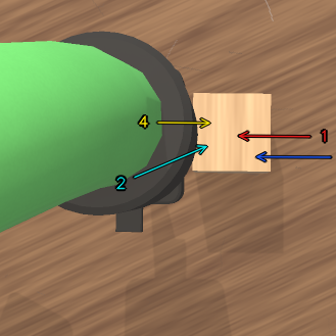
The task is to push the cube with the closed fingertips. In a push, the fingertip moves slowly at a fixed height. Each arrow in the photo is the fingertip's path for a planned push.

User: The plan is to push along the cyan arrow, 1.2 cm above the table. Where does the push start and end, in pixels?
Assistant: From (134, 177) to (206, 146)

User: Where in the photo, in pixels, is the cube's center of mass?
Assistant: (231, 135)

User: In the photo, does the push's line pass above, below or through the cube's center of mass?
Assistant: Through it

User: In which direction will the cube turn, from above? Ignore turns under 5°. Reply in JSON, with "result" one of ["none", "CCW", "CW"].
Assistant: {"result": "none"}
